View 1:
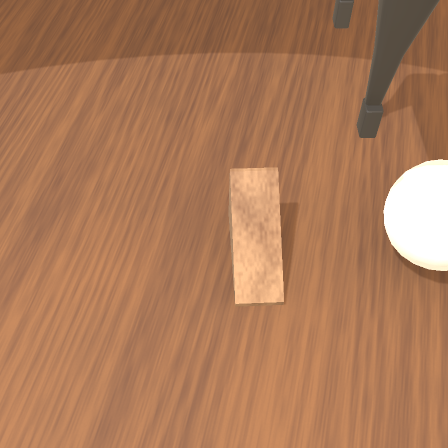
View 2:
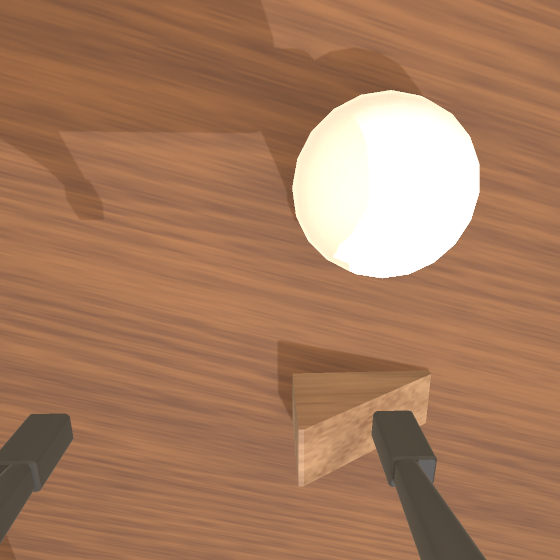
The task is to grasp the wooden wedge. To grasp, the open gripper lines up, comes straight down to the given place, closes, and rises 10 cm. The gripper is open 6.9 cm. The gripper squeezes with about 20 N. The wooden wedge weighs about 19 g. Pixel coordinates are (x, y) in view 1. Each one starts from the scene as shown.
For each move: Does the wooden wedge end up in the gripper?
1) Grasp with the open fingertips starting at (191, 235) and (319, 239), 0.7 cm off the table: Yes
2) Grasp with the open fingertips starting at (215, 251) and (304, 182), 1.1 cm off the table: Yes
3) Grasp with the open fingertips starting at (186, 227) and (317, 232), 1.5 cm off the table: Yes
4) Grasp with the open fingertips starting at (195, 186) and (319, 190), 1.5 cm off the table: No
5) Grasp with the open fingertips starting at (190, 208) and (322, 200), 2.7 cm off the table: Yes
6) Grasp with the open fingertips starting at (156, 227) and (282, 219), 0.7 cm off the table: Yes
